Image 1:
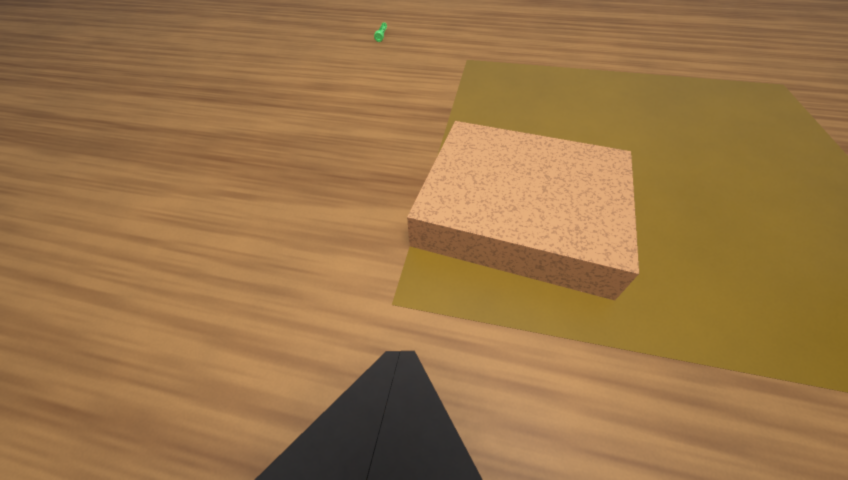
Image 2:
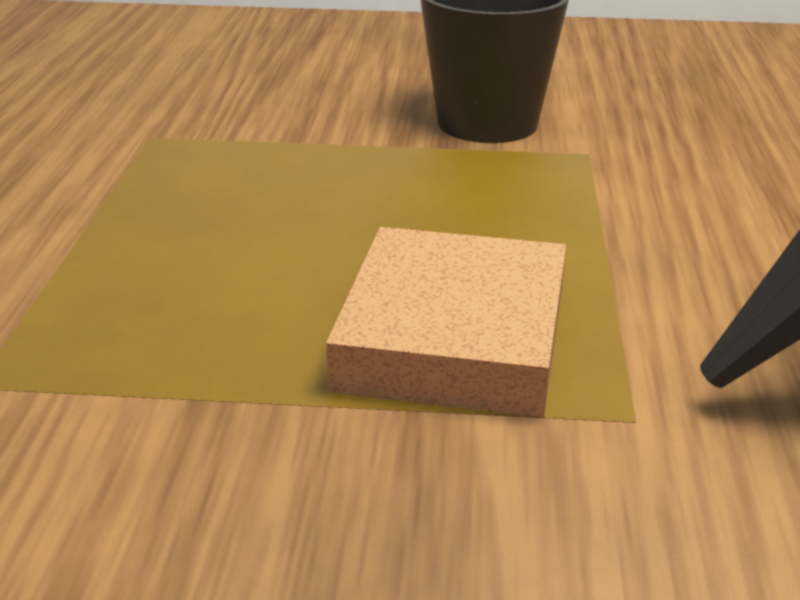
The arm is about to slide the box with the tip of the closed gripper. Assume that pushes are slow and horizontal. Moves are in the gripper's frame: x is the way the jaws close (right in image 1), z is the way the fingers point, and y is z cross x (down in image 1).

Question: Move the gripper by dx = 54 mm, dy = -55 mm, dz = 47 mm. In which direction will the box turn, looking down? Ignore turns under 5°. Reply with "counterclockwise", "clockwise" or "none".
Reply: none

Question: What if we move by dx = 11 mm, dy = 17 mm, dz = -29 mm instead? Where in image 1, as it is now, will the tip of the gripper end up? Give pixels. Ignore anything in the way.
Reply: (434, 455)
